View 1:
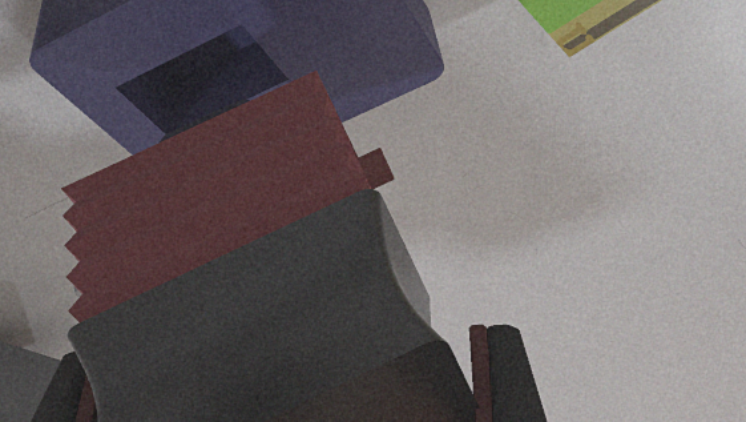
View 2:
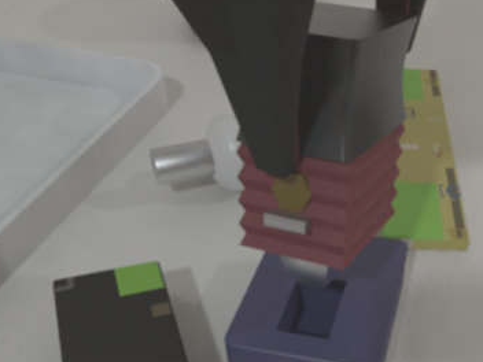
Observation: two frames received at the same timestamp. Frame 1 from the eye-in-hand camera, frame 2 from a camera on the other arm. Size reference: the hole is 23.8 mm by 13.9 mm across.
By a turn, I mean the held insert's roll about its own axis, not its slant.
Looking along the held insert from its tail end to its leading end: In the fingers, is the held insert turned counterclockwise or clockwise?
Counterclockwise

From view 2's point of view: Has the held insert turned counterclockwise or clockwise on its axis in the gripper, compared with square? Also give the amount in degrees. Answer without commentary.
Counterclockwise, 10 deg
